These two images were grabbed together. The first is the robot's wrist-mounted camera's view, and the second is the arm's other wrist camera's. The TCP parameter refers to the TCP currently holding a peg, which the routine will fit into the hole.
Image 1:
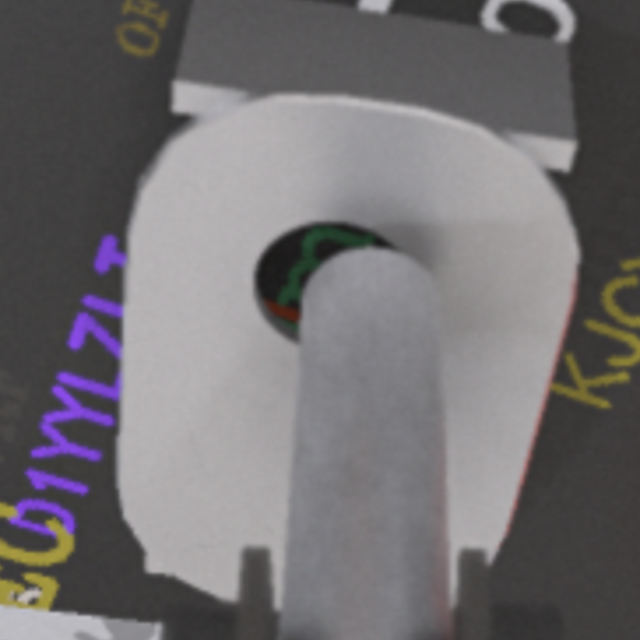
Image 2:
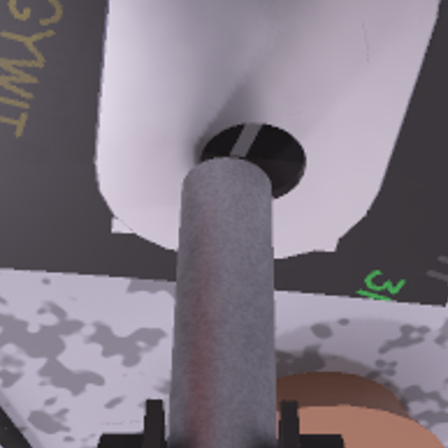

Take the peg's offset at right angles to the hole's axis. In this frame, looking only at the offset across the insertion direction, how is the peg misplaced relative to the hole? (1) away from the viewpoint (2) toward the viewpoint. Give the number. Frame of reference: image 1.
2
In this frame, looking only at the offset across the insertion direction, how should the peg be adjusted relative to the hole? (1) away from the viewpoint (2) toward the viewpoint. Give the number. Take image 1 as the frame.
1
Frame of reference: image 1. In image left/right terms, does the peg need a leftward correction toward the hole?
Yes
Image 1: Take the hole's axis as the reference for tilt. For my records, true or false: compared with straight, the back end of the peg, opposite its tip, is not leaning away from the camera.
True
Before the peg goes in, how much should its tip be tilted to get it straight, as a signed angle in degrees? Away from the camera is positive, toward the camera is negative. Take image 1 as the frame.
-2°
